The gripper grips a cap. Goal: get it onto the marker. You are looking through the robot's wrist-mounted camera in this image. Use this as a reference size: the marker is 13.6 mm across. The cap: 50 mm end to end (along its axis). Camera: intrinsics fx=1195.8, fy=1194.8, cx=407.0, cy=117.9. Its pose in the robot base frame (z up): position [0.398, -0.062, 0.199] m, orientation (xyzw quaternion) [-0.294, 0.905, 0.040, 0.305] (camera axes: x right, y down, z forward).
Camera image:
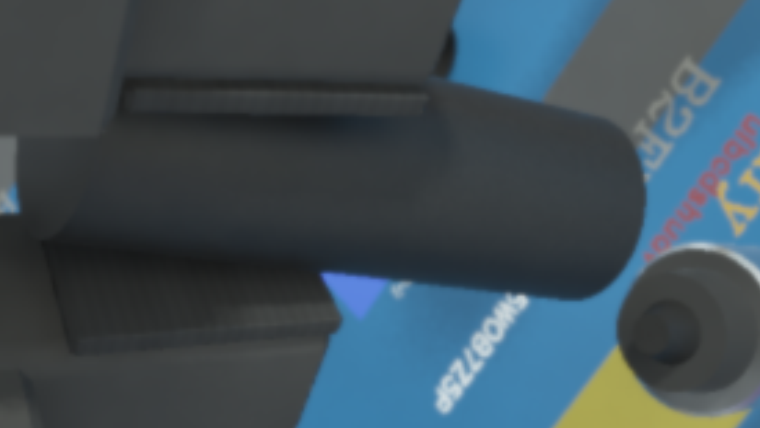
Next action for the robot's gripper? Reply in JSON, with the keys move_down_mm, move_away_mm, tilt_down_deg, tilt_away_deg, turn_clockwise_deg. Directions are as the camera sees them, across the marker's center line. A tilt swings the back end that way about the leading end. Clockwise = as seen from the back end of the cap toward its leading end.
{"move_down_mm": 12.2, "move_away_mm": -1.3, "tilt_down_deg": 5, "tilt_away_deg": -19, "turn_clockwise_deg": 0}

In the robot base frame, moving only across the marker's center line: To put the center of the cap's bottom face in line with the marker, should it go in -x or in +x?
-x

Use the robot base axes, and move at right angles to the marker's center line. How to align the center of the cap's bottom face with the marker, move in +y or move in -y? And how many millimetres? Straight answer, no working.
9 mm +y

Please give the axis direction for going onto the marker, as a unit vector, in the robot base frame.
[0.00, 0.00, -1.00]

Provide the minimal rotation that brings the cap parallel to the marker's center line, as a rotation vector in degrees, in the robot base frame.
[7, -18, 0]

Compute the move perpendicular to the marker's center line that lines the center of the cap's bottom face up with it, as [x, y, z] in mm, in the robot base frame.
[-8.6, 8.8, 0.0]

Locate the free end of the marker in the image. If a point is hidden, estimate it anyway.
(650, 334)

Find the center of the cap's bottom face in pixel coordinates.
(578, 207)

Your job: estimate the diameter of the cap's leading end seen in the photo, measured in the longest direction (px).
187

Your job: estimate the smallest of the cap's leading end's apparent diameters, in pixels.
130

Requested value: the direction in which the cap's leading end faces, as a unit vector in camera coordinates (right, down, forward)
[0.80, 0.17, 0.57]

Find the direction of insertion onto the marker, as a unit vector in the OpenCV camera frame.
[0.57, 0.11, 0.81]

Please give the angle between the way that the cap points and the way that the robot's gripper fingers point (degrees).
11

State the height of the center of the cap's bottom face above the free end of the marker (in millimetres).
13

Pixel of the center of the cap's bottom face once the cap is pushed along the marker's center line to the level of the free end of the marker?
(635, 213)

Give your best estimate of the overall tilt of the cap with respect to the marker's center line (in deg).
20
